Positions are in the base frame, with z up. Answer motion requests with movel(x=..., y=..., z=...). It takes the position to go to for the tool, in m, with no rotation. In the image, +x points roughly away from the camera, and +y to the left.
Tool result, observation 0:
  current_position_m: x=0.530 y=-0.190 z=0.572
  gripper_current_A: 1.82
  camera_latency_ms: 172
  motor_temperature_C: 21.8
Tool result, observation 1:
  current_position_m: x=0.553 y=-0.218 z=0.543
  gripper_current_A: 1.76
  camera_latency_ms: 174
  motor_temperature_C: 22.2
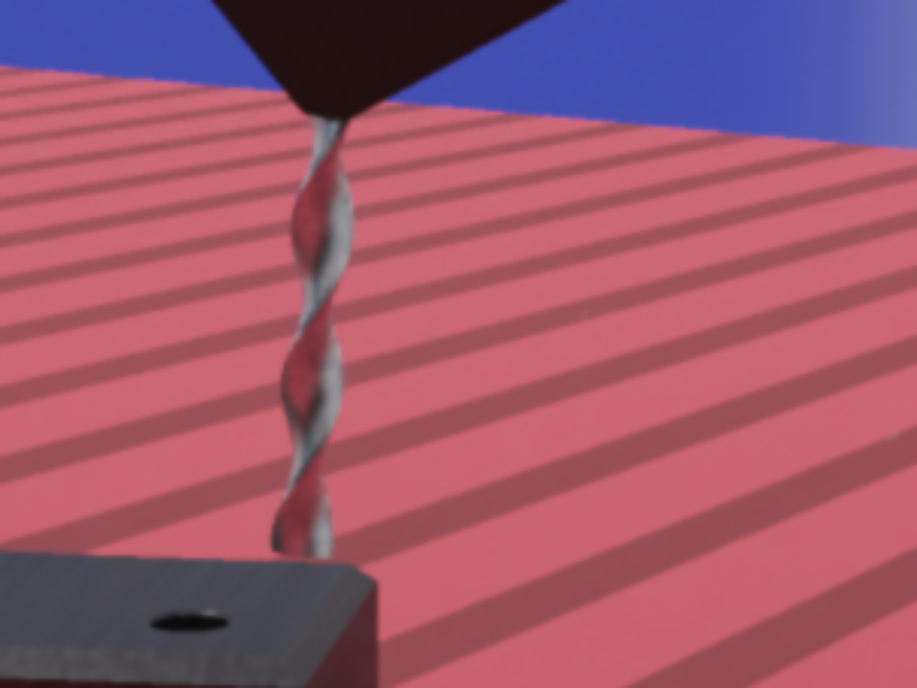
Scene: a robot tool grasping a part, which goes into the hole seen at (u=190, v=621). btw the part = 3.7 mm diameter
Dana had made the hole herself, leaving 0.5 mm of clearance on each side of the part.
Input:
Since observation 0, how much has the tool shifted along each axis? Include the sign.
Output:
x=0.023 y=-0.028 z=-0.029
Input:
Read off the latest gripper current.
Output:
1.76 A
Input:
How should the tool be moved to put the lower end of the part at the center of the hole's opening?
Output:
movel(x=0.554, y=-0.212, z=0.539)
